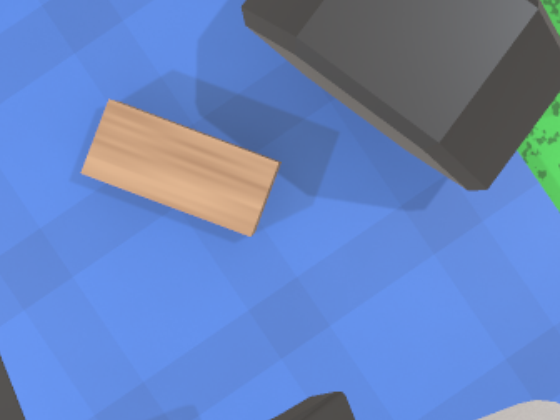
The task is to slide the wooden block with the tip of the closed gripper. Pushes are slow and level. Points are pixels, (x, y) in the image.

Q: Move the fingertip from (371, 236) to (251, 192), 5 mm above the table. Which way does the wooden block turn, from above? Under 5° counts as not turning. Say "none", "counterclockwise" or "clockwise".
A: none
